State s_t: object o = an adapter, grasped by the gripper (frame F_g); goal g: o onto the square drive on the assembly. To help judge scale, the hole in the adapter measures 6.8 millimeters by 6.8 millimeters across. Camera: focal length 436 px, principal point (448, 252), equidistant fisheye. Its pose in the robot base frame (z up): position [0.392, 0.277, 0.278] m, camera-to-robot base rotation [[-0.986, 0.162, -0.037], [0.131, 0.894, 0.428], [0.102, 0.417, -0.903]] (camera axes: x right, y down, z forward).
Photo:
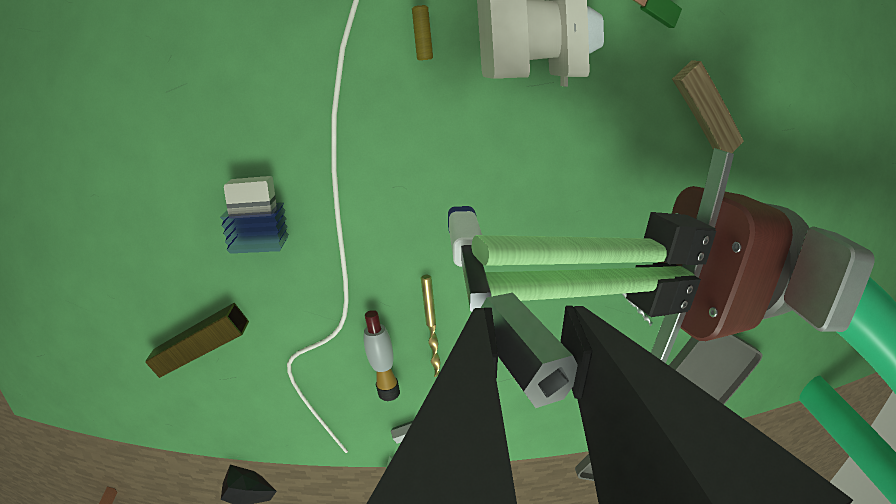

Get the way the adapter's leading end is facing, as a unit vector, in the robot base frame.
[0.23, -0.02, -0.97]
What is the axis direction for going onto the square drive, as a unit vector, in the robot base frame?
[-0.05, 0.02, -1.00]
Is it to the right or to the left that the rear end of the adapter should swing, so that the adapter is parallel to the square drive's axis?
left
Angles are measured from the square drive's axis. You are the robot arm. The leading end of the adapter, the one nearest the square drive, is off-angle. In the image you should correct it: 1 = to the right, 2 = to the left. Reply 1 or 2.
1
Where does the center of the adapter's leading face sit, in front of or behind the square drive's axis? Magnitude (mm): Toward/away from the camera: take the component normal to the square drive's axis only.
0.1 mm in front
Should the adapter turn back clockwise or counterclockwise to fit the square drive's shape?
clockwise
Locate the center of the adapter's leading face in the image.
(498, 315)
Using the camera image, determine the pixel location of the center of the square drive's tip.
(480, 302)
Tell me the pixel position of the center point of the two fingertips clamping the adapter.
(526, 329)
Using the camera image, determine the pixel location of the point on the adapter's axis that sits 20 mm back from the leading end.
(531, 355)
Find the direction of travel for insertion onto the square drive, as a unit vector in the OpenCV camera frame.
[-0.05, -0.41, 0.91]
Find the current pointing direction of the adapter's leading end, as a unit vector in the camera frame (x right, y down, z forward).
[-0.33, -0.39, 0.86]
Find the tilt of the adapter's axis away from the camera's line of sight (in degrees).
41
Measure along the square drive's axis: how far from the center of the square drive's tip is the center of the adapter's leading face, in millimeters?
9.4 mm
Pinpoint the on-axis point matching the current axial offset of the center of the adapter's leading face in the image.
(484, 318)
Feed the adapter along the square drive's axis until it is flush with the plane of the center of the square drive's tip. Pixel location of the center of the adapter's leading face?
(493, 298)
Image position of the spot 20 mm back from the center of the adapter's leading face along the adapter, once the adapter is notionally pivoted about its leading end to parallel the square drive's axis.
(510, 358)
